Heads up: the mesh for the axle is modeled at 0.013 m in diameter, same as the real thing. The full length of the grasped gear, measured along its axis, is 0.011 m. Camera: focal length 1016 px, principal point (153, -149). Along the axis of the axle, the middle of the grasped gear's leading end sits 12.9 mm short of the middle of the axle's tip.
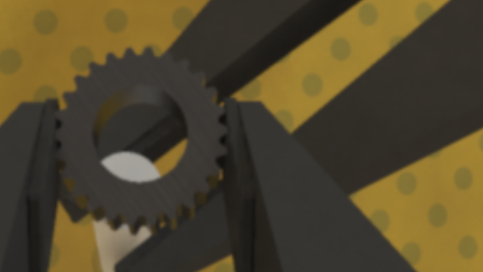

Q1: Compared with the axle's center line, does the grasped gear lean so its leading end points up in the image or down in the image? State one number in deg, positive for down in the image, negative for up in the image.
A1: -4

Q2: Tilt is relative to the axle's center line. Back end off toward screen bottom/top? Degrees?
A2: Toward screen bottom, 4°

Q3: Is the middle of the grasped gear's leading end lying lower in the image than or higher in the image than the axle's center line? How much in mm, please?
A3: Higher, 4 mm

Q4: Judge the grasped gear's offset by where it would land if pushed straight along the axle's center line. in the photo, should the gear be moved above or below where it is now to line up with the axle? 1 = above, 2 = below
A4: 2

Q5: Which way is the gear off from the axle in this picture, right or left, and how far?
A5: Right, 3 mm

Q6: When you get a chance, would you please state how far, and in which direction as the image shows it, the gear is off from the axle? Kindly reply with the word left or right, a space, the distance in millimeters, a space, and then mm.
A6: right 3 mm
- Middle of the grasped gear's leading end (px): (142, 147)
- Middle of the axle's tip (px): (125, 190)
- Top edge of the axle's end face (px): (125, 152)
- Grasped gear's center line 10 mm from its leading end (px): (140, 134)
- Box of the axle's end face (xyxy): [87, 152, 162, 229]
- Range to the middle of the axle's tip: 18.6 cm
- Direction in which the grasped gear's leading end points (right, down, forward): [0.02, 0.47, 0.88]
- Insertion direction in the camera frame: [-0.01, 0.52, 0.85]
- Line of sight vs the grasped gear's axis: 12 degrees
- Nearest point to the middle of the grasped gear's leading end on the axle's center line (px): (124, 171)
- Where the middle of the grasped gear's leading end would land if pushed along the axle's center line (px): (142, 168)
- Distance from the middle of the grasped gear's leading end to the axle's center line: 5 mm
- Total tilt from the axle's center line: 4 degrees
